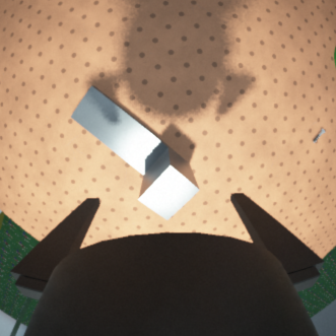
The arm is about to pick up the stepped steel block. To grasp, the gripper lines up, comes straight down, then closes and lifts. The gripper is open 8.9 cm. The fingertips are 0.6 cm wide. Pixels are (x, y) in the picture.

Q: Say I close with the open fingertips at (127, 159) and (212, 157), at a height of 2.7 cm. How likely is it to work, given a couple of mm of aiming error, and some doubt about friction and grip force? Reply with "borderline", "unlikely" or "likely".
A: unlikely
